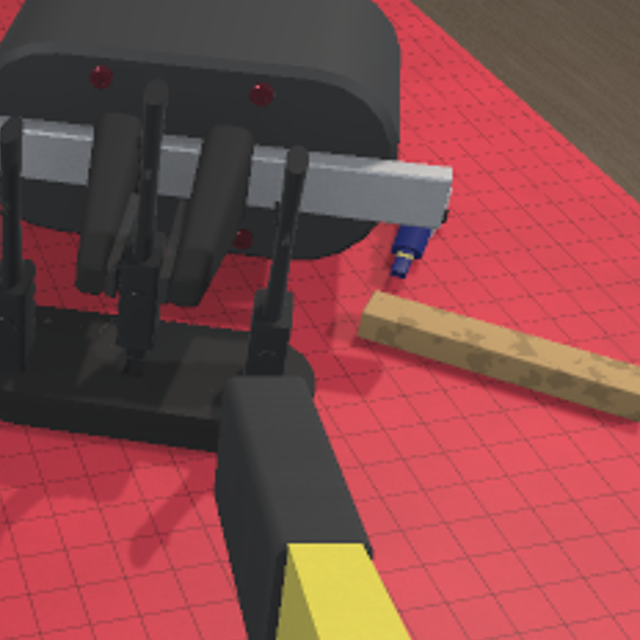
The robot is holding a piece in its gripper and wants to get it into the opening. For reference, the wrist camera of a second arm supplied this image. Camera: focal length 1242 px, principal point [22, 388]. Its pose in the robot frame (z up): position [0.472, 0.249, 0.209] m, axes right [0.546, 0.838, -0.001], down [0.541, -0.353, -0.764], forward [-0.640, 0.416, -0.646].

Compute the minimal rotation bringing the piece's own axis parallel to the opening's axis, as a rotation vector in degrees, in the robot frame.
[0, 0, 0]

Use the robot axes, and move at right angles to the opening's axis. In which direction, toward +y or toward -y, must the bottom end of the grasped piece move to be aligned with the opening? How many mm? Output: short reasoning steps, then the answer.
Move to the right ≈ 0.0 mm, along [0.64, 0.77, 0.00]
Move further from the camera ≈ 0.0 mm, along [-0.77, 0.64, 0.00]
y: 0.0 × 0.77 + 0.0 × 0.64 = 0.0 mm
Answer: 0.0 mm
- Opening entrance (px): [134, 367]
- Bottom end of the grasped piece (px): [136, 349]
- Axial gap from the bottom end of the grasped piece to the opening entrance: 4.8 mm
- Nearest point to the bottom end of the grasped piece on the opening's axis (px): [136, 349]
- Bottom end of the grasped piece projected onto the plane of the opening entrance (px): [135, 367]
